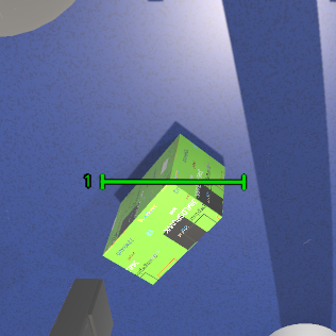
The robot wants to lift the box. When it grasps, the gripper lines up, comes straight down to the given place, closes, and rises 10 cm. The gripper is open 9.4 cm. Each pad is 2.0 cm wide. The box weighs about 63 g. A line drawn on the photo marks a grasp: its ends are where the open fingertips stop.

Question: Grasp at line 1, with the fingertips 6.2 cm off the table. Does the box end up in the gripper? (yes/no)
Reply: no
